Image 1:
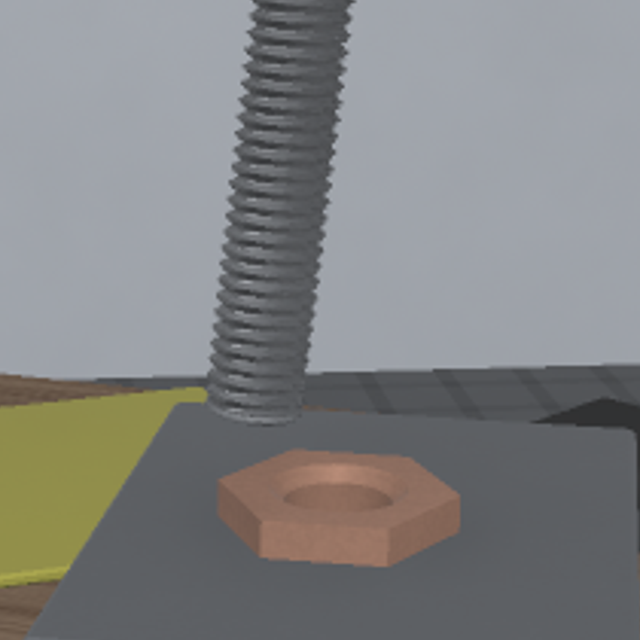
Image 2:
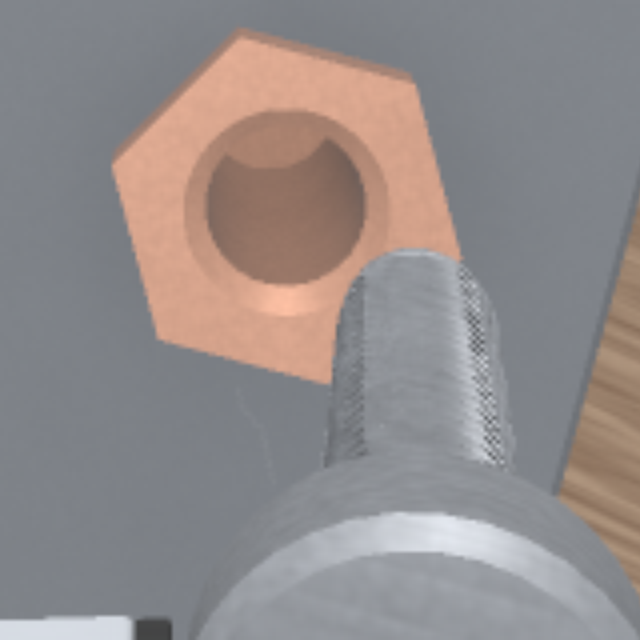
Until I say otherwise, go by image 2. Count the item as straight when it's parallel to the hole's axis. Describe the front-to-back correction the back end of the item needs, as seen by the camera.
Leaning away from the camera

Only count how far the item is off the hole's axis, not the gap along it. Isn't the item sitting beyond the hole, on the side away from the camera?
Yes

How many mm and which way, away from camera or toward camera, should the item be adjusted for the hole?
9 mm toward the camera.

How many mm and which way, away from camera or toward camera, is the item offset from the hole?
9 mm away from the camera.

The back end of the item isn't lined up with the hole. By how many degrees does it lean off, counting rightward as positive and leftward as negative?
-5.6°

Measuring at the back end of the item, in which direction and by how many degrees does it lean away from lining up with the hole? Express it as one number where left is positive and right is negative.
+5.6°

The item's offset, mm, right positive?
8 mm

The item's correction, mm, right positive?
-8 mm
